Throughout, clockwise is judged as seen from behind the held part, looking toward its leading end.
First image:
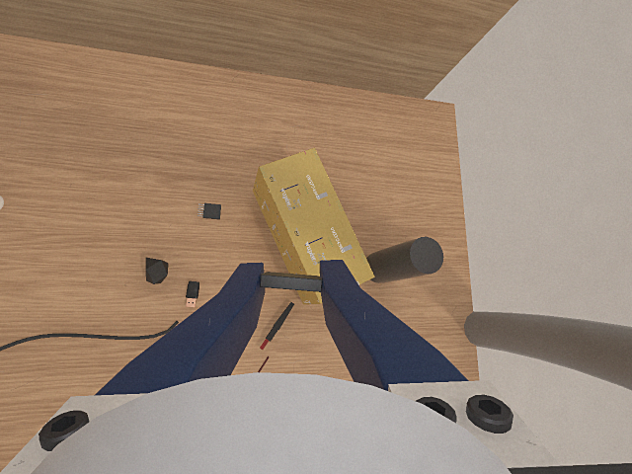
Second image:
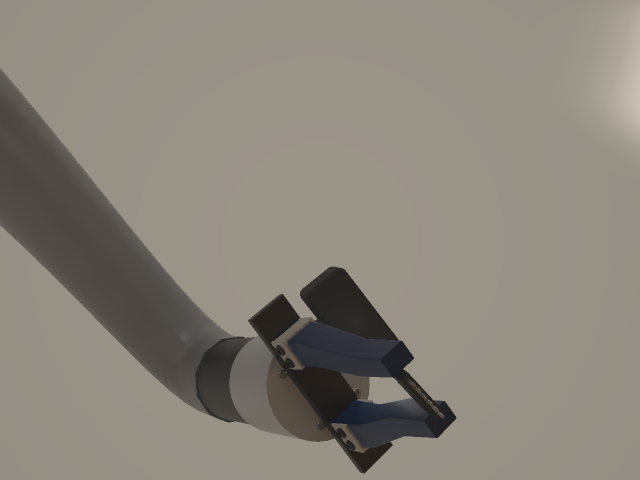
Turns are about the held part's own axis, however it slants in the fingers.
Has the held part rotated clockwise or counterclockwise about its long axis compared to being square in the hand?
clockwise
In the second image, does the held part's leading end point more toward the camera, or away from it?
toward
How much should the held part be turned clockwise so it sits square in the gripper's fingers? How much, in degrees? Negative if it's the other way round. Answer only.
-7
